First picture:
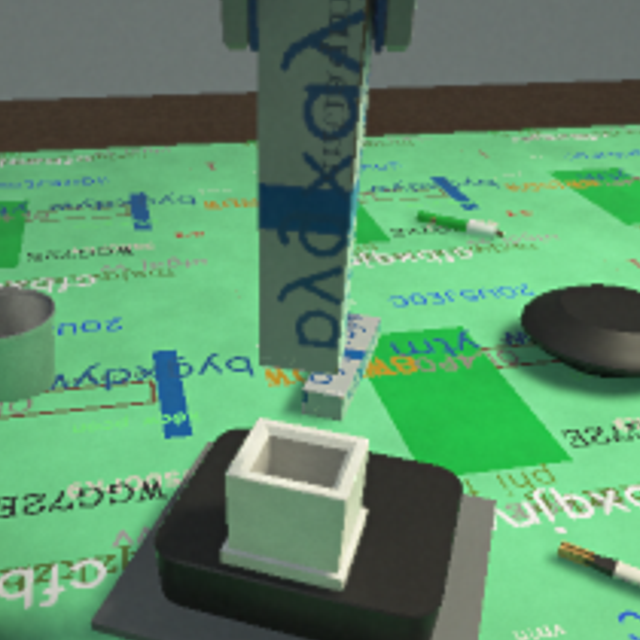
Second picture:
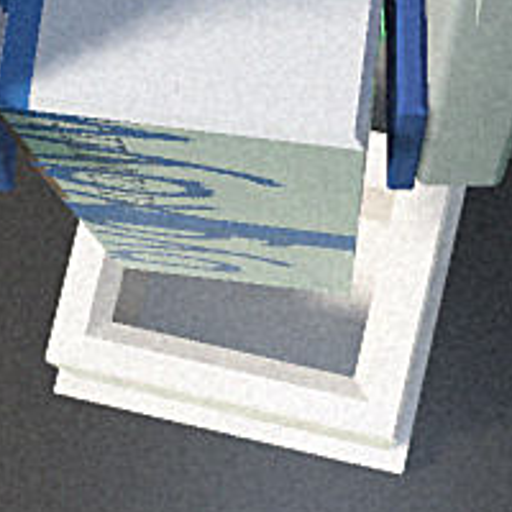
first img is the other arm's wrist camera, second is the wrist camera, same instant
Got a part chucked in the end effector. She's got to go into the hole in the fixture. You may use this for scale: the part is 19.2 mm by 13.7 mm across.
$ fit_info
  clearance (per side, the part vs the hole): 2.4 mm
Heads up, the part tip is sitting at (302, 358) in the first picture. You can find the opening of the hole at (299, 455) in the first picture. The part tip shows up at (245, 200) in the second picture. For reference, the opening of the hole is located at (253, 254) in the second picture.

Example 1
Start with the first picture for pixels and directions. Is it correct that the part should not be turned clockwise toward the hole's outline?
No
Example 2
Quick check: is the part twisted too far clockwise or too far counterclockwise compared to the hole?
counterclockwise
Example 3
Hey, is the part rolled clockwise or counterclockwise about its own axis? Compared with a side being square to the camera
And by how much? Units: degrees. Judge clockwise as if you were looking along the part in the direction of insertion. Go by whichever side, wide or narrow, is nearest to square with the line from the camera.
clockwise, 9°
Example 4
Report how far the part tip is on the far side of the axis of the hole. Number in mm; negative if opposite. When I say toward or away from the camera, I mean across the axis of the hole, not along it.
-1
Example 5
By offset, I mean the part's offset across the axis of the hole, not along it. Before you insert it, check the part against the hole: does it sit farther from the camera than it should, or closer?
Closer
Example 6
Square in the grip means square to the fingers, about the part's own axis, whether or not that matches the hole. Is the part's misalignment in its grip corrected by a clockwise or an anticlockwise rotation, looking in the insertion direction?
Anticlockwise
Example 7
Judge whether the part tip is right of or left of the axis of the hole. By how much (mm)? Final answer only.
0 mm
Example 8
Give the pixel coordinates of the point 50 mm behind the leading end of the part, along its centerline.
(312, 131)
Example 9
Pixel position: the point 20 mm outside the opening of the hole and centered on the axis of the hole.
(302, 394)
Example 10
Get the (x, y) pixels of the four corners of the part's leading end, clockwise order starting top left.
(272, 342), (342, 349), (335, 375), (262, 366)
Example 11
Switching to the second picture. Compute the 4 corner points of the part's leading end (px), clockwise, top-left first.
(147, 113), (362, 139), (344, 288), (127, 261)
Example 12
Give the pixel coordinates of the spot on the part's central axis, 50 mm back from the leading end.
(217, 93)
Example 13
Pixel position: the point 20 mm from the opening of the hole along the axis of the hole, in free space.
(246, 229)
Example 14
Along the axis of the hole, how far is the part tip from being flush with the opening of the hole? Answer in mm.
31 mm
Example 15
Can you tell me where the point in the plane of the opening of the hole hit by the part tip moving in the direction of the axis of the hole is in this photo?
(256, 243)
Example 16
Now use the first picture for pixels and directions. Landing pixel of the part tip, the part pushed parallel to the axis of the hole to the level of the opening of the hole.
(298, 457)
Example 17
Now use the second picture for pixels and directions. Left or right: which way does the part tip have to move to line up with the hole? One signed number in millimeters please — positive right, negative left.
0
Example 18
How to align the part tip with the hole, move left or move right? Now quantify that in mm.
0 mm
